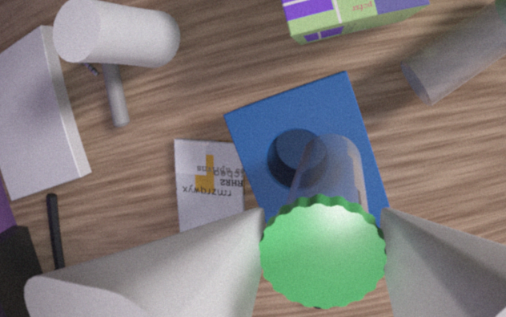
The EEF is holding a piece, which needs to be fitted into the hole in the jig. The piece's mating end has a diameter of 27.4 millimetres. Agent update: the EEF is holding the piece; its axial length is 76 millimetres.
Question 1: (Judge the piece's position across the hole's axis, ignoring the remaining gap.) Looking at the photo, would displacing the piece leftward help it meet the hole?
Yes

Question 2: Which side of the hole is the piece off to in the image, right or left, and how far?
Right, 16.0 mm

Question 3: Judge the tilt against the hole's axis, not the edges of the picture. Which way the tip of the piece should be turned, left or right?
It should be turned to the left.

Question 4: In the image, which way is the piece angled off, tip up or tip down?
Tip up

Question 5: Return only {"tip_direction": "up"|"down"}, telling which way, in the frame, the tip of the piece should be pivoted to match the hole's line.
{"tip_direction": "down"}

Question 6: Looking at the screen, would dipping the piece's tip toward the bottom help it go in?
Yes
